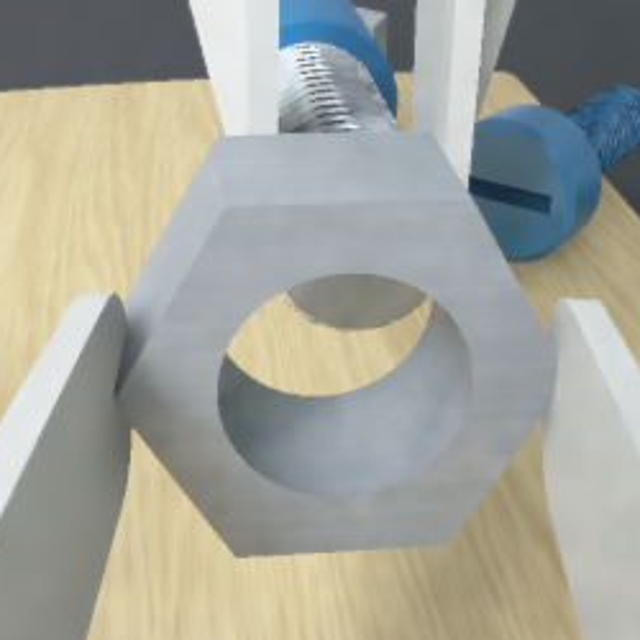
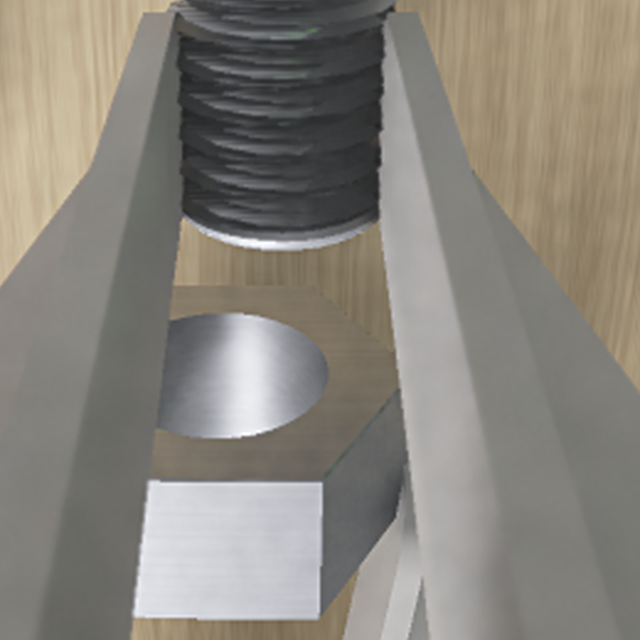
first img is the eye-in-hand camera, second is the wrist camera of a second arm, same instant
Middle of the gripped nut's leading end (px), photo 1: [322, 298]
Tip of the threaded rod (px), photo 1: [360, 252]
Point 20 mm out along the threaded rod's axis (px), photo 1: [385, 323]
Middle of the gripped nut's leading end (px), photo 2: [219, 371]
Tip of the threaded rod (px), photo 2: [282, 200]
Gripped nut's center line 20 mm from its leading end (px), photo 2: [224, 503]
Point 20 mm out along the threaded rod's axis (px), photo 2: [282, 355]
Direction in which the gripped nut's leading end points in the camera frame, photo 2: [0.00, -0.93, -0.37]
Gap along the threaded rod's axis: 19.9 mm
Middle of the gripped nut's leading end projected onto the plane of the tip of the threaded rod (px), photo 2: [214, 215]
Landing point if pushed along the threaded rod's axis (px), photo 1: [304, 229]
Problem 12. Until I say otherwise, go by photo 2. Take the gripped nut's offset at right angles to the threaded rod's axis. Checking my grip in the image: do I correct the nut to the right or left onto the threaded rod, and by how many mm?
Right, 7.2 mm
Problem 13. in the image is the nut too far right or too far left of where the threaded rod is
too far left
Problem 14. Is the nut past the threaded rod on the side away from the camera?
No
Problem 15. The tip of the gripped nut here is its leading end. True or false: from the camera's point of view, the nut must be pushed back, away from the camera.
True
